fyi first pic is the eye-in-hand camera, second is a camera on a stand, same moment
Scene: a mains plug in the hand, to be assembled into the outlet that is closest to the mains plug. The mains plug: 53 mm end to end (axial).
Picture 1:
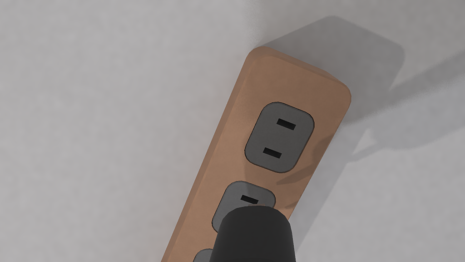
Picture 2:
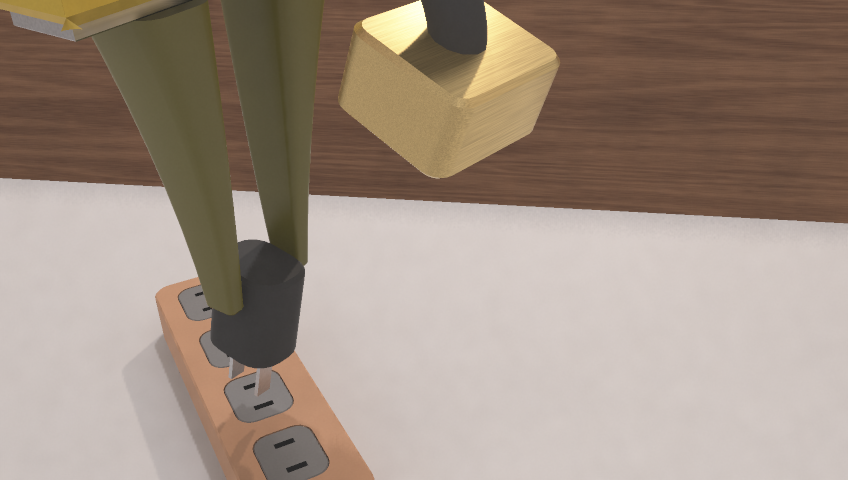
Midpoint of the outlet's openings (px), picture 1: (243, 212)
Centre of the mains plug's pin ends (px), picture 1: (258, 221)
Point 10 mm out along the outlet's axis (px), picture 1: (245, 226)
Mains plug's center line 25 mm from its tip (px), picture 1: (255, 254)
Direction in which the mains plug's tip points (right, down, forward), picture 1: [0.10, -0.19, 0.98]
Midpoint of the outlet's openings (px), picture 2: (258, 395)
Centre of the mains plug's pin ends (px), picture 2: (248, 383)
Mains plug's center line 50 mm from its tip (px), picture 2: (259, 270)
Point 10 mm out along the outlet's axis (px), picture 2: (254, 374)
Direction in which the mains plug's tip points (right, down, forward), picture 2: [-0.17, 0.83, 0.52]
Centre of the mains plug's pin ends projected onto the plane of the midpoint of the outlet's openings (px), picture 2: (252, 405)
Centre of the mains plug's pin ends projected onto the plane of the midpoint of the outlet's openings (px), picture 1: (255, 206)
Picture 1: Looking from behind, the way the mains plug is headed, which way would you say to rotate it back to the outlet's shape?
Clockwise.
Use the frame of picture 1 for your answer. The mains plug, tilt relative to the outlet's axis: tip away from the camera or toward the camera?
Away
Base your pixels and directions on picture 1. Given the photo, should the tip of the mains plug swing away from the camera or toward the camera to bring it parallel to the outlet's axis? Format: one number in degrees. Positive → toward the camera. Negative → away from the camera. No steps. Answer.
11
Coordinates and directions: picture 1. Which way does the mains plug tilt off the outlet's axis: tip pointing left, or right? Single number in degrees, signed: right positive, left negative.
6
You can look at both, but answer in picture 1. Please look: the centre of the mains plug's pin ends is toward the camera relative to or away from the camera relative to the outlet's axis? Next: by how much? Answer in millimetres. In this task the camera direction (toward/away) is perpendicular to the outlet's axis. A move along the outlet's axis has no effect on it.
Toward, 2 mm
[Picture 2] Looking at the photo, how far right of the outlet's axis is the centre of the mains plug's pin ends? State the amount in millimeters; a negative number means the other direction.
-3
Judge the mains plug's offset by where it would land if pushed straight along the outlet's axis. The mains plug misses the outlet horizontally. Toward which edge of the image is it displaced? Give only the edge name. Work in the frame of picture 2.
left
